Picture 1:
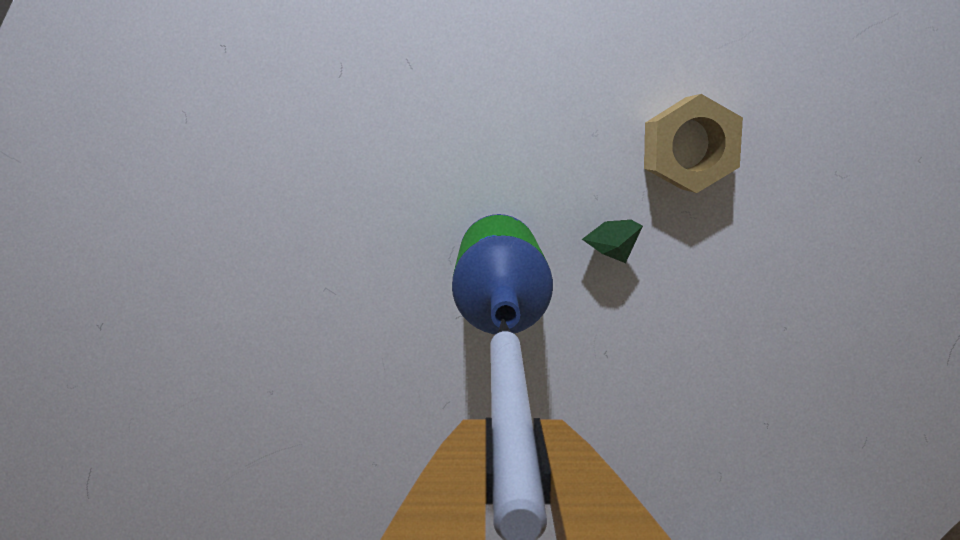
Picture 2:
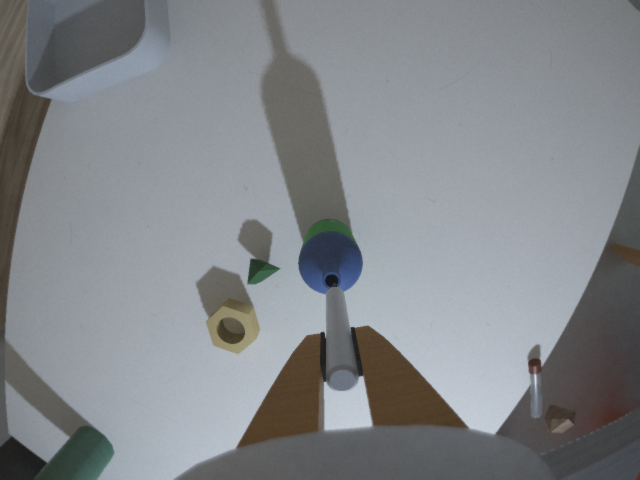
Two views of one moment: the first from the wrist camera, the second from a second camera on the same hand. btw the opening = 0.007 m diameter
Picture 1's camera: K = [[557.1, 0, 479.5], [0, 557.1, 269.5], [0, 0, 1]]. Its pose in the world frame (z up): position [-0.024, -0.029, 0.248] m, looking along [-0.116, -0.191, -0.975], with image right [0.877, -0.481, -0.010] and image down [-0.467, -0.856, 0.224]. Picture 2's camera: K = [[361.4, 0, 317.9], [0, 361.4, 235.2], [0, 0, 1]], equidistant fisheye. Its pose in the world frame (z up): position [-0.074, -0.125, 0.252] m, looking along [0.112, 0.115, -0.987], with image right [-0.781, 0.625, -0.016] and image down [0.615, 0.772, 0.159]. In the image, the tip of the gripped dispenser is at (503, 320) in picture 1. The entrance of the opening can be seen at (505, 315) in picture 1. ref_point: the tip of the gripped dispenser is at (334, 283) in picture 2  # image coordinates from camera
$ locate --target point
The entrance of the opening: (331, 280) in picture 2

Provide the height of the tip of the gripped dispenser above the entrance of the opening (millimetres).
6.0
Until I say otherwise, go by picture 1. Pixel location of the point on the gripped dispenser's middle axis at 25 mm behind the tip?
(505, 351)
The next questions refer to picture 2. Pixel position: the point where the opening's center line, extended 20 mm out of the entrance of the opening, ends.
(332, 292)
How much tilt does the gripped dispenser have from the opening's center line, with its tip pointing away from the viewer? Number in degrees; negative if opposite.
2
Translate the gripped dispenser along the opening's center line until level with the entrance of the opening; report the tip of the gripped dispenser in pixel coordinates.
(333, 280)
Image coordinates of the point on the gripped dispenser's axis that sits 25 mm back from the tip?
(335, 298)
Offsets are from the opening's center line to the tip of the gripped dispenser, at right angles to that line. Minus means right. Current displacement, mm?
-1.0 mm
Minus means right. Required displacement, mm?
1.0 mm
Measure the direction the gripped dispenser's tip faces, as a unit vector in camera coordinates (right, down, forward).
[0.02, -0.13, 0.99]
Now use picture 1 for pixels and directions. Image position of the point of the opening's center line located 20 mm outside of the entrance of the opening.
(508, 335)
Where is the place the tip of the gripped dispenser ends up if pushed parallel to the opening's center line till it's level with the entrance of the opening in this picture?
(502, 315)
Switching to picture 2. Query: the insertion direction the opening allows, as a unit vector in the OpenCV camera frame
[0.02, -0.16, 0.99]
